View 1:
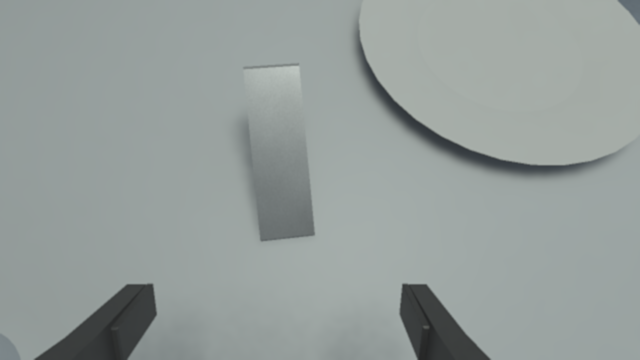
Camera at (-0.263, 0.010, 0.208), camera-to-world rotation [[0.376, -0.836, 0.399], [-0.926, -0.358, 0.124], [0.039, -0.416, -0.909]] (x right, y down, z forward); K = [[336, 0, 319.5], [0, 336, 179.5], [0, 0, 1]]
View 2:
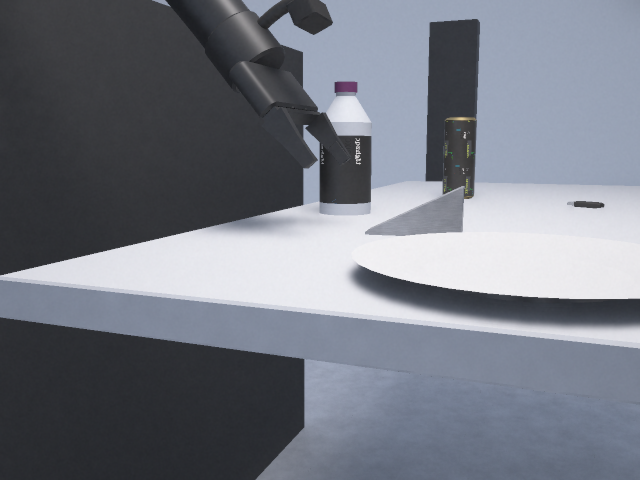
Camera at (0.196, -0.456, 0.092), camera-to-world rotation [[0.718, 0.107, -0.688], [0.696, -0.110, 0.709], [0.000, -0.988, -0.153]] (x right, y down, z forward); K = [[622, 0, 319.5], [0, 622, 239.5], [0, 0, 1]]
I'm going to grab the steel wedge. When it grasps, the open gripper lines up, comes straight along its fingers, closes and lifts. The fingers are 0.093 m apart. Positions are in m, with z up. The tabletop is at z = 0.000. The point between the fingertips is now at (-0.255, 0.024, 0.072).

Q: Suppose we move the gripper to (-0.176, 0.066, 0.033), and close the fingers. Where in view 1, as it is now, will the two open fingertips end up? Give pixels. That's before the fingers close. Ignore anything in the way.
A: (196, 145) and (353, 148)

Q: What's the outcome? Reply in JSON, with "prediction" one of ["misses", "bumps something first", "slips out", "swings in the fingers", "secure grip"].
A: {"prediction": "misses"}
